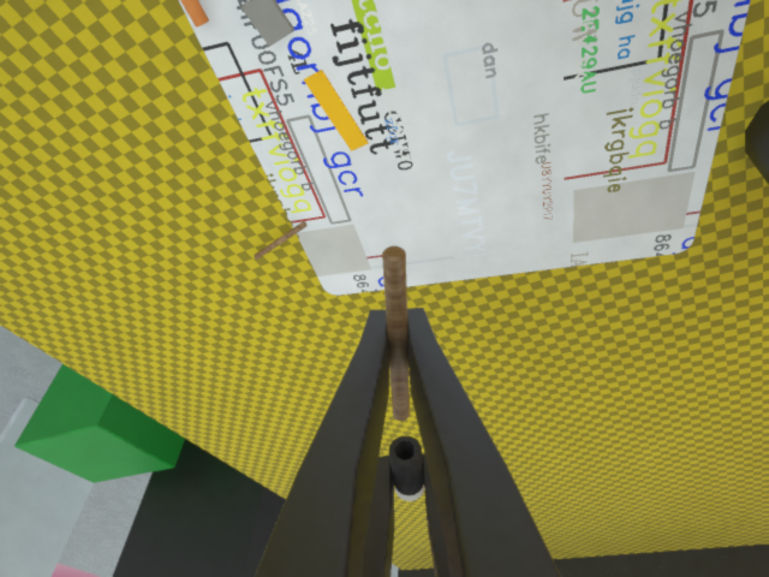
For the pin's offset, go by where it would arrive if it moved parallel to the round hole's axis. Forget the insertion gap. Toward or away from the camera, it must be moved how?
Toward the camera

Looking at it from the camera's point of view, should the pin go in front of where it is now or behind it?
front

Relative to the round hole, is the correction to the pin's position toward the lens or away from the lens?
Toward the lens

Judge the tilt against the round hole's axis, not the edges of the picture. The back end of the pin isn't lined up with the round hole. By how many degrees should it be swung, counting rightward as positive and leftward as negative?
-3°
